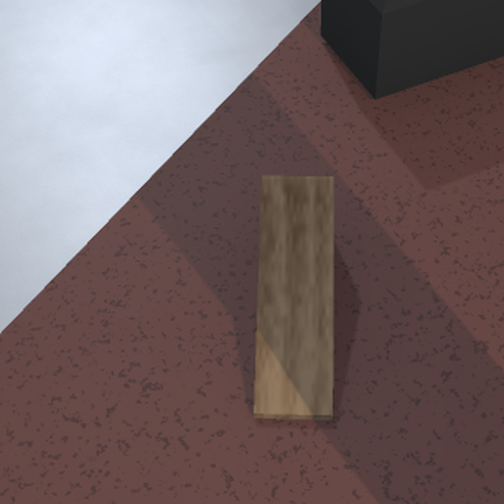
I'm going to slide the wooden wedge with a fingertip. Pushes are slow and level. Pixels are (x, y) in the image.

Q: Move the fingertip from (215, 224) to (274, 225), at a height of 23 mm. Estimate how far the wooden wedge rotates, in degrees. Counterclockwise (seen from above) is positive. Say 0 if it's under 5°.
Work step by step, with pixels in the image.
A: In the image, it goes mostly right.
The center of mass is at (295, 274). Projected to the push's height, it's at (296, 254).
The push's line passes above the center of mass.
Pushing right, above the center of mass, turns it clockwise.
Answer: -21
